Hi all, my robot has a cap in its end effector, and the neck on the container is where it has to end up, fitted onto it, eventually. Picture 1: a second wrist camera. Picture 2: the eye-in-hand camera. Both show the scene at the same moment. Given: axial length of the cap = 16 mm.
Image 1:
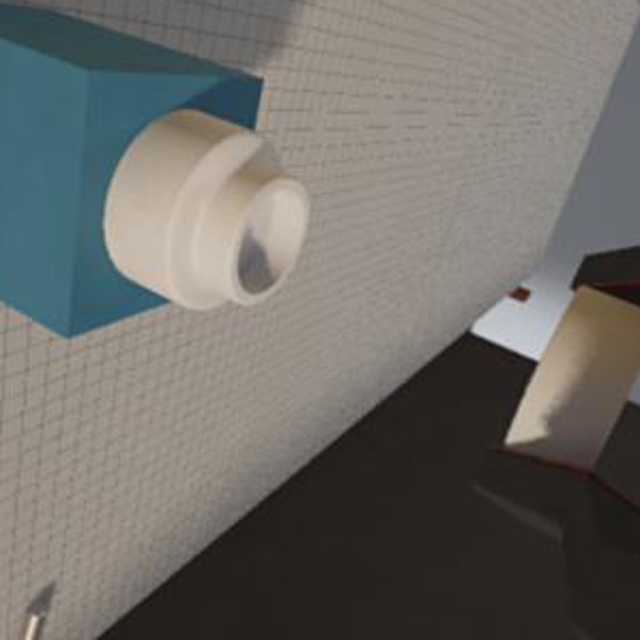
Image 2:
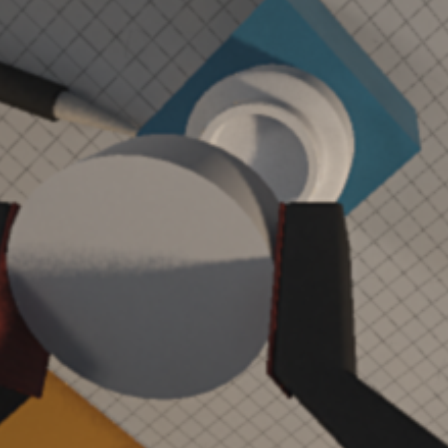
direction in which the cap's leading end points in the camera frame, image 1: [-0.84, -0.40, 0.37]
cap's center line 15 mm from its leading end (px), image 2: [145, 285]
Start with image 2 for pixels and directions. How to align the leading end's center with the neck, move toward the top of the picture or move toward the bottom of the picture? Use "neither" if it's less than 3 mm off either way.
neither
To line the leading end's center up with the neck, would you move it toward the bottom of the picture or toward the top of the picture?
down
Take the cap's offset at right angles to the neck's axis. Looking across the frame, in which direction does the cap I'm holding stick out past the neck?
To the right.
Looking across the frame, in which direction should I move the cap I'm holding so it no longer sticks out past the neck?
To the left.
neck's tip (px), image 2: [257, 165]
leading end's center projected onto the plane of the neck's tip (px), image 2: [262, 158]
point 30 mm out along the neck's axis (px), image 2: [229, 196]
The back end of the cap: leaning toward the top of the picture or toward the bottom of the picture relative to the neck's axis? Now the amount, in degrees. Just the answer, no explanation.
0°
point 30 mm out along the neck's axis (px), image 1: [380, 289]
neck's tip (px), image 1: [272, 242]
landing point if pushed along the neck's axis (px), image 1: [271, 251]
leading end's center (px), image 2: [179, 249]
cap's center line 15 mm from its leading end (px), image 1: [615, 402]
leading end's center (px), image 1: [543, 370]
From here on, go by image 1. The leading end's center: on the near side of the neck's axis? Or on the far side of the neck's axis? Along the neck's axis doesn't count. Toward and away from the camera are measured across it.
far side
